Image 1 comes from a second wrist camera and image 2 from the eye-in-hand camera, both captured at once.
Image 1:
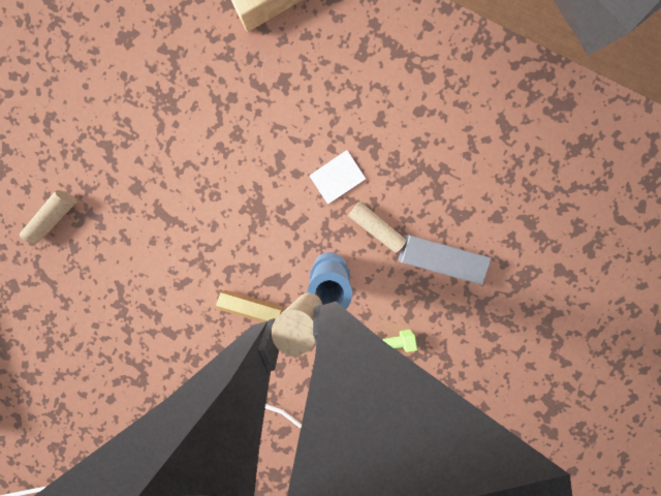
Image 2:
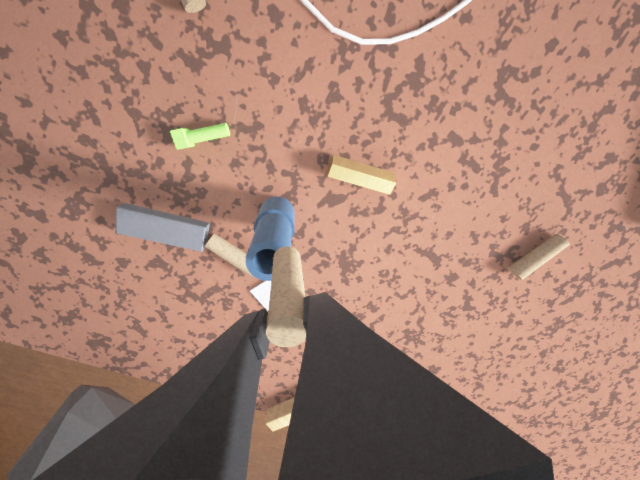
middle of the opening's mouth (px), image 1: (329, 294)
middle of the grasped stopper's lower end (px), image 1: (309, 306)
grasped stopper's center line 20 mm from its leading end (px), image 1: (303, 316)
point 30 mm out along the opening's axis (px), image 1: (328, 315)
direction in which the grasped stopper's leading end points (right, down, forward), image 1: [0.06, 0.04, 1.00]
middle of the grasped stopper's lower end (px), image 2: (287, 257)
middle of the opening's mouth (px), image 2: (268, 261)
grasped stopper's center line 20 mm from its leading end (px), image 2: (287, 286)
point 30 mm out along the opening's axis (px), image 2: (260, 300)
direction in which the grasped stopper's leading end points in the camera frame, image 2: [-0.08, -0.47, 0.88]
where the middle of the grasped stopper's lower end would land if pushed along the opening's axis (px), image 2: (287, 253)
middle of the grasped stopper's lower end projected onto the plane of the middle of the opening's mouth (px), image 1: (309, 303)
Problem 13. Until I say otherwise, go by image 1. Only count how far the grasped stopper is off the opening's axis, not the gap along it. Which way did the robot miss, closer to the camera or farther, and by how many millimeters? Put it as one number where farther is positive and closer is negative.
+6 mm
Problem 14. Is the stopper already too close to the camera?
No
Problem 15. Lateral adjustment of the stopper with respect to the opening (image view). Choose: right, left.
Right
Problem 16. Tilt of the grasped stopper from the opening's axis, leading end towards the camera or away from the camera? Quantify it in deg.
6 degrees away
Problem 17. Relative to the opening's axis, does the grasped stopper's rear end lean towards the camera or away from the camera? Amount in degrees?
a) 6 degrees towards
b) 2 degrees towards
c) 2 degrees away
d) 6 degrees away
a
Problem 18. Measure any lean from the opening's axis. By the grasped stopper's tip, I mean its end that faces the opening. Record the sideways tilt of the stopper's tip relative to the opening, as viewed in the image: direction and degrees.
Right, 2°
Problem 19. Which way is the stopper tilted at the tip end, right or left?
Right
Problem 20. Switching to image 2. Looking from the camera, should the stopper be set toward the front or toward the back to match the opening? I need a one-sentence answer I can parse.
It should be set toward the back.
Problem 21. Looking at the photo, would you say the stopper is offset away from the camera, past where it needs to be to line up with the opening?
No
